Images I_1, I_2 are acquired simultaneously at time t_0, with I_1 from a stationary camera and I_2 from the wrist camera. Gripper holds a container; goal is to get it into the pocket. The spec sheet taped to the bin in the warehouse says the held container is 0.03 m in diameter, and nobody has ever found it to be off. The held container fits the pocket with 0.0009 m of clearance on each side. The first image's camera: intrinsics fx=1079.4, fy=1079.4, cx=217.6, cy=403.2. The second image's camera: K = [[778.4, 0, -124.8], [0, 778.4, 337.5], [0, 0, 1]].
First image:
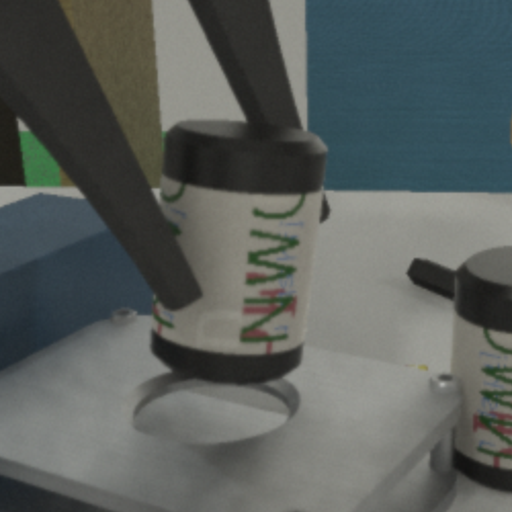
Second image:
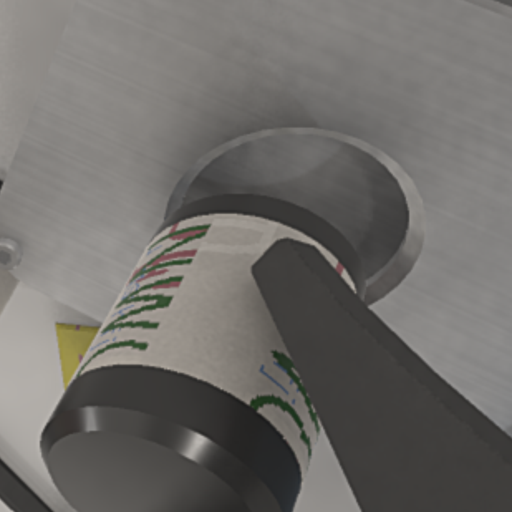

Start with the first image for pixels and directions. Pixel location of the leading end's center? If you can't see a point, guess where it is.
[225, 361]
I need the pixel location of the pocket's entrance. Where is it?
[210, 401]
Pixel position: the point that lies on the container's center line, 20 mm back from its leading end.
[234, 262]
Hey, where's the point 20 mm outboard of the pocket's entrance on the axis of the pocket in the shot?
[205, 308]
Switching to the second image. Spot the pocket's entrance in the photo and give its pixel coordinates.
[284, 233]
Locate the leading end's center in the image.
[253, 267]
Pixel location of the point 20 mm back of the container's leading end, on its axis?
[211, 360]
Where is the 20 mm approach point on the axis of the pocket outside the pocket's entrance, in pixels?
[267, 313]
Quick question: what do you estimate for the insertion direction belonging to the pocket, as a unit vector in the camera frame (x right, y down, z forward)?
[0.45, -0.64, 0.62]
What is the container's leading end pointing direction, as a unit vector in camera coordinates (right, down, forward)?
[0.53, -0.69, 0.49]
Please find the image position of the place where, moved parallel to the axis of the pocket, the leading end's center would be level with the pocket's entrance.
[261, 235]
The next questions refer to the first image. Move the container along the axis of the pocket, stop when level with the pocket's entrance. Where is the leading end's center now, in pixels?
[227, 400]
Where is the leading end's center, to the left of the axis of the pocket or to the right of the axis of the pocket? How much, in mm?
3.3 mm right
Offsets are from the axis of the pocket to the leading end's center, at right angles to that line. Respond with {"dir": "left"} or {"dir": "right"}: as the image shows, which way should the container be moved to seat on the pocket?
{"dir": "left"}
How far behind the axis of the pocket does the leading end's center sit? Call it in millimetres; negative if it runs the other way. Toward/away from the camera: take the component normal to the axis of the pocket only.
0.1
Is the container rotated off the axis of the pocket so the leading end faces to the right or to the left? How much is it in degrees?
8° left
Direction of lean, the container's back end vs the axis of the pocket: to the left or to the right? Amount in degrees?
8° right
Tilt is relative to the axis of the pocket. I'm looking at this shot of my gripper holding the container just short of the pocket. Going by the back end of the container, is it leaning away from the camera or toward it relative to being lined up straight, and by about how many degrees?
Away from the camera, 4°
